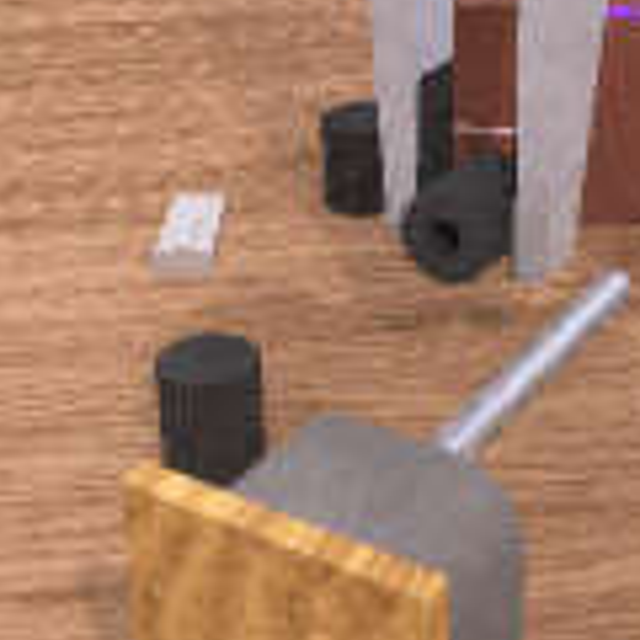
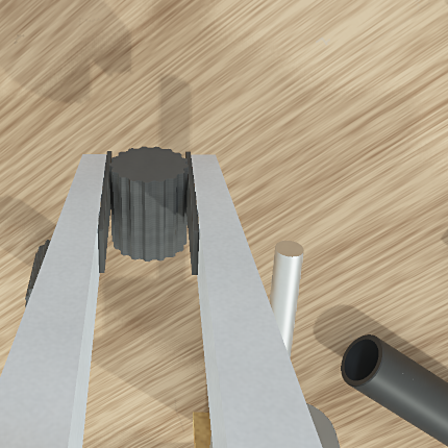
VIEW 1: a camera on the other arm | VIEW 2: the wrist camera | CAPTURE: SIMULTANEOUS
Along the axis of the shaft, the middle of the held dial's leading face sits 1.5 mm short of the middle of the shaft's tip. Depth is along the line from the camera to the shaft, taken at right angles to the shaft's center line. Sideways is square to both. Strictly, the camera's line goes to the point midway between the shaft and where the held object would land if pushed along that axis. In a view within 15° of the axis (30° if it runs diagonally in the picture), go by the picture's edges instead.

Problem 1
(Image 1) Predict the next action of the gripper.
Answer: Shift the held dial 23.6 mm down in the image and 20.0 mm toward the camera. Then slide it straight on.
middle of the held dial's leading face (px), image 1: (442, 238)
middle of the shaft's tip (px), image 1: (614, 289)
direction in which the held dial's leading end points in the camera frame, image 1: [-0.53, 0.36, -0.77]
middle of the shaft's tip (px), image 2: (289, 248)
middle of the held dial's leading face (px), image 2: (149, 239)
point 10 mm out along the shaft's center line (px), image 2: (293, 210)
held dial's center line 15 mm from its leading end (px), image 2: (148, 181)
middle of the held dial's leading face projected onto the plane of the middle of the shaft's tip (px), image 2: (149, 245)
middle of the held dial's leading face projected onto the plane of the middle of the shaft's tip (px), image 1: (438, 242)
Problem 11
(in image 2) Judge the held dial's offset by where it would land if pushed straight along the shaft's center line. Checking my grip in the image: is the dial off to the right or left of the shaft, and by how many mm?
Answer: Left, 30.8 mm
